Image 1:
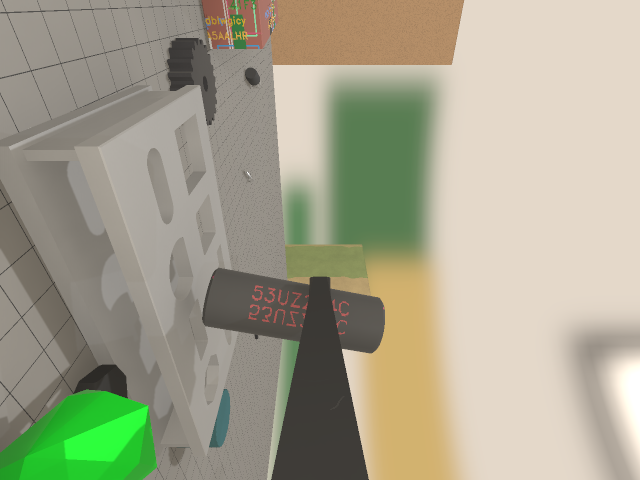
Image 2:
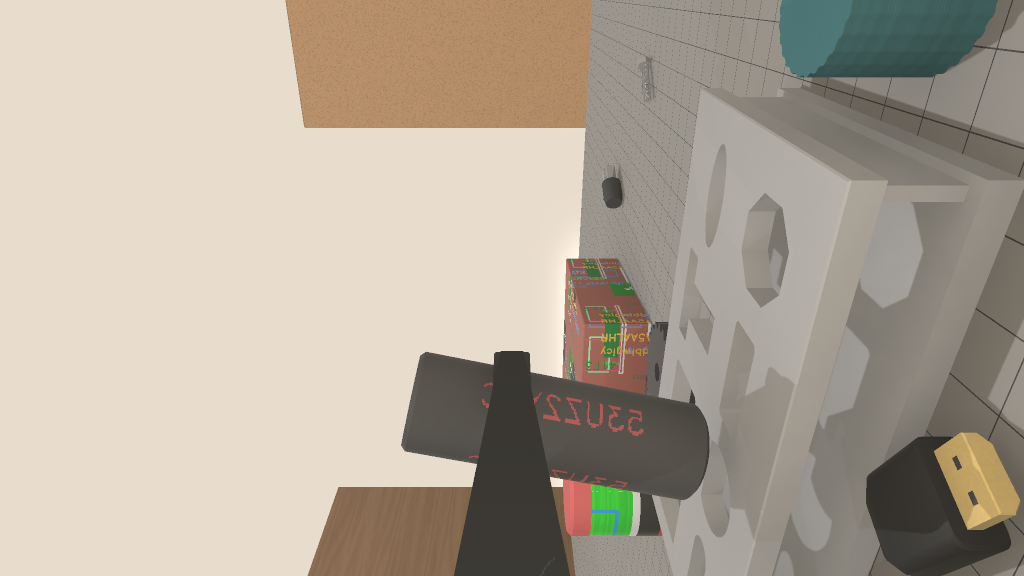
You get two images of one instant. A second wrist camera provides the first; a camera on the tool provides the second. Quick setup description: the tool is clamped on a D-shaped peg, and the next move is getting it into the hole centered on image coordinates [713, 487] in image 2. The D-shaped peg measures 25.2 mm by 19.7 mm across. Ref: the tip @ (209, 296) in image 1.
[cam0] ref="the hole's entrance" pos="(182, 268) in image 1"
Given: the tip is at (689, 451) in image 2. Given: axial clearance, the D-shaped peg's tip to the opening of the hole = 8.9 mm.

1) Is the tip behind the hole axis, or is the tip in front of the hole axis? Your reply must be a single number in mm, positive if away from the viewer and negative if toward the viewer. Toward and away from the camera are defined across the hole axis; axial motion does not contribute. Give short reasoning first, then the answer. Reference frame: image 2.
Image 2: tip at (689, 451), hole at (713, 487)
Image 1: tip at (209, 296), hole at (182, 268)
Let g be the gap along the axis, d the offset away from image 2's camera, and s the offset downward in image 2
s ≈ -9.4 mm
In image 2 it looks 5.3 mm out along the axis: 0.95 g + 0.3 d + 0.01 s = 5.3
In image 1 it looks 11.6 mm across the axis (down is positive): -0.99 d - 0.14 s = 11.6
Solving: g = 9.0 mm, d = -10.4 mm
=> -10.4
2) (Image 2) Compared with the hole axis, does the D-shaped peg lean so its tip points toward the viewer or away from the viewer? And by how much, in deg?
away, 10 deg
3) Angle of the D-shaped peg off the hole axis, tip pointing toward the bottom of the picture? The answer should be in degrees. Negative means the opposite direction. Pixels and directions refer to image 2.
9
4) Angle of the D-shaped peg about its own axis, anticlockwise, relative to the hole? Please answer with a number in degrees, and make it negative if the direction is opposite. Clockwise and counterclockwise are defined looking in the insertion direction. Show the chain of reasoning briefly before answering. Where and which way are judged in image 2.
Across its tip, its midline runs from (673, 480) to (705, 420)
Matched to the hole, that would run from (674, 482) to (705, 418)
So it's rolled about 3° clockwise
=> -3
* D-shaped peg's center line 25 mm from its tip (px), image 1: (267, 306)
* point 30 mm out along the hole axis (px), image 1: (256, 268)
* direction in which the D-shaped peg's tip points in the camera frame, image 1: [-0.97, -0.20, -0.12]
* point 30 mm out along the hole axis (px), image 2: (605, 487)
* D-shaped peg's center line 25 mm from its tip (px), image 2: (599, 434)
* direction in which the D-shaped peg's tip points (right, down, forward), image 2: [0.97, 0.20, 0.11]
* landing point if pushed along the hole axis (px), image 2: (722, 451)
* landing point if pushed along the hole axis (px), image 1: (189, 296)
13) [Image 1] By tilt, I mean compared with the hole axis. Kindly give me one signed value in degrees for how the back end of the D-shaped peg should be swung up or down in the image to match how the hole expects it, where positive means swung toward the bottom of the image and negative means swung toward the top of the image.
-10°
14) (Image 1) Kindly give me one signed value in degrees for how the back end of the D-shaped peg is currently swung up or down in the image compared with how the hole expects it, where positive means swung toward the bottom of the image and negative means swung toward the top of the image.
+10°
